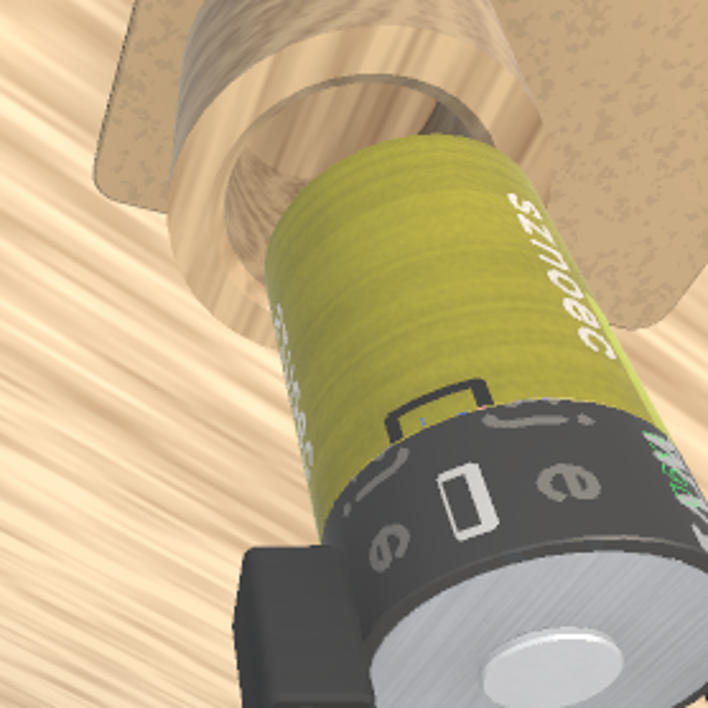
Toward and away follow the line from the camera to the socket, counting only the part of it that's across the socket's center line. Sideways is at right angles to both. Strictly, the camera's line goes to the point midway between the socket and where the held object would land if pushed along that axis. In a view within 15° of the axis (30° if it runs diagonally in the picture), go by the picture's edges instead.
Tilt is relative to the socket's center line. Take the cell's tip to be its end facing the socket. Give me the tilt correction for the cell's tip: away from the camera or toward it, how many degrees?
Away from the camera, 5°
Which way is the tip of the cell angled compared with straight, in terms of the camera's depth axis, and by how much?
Toward the camera, 5°
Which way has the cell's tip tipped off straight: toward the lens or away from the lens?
Toward the lens, by 5°.
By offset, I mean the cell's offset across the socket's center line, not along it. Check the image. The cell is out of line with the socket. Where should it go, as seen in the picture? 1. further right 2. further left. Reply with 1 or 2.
2
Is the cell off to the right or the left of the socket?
It's off to the right.
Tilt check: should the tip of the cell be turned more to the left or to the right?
right
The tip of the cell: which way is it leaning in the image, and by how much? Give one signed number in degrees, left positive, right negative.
5°
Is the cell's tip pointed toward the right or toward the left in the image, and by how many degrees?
Toward the left, 5°
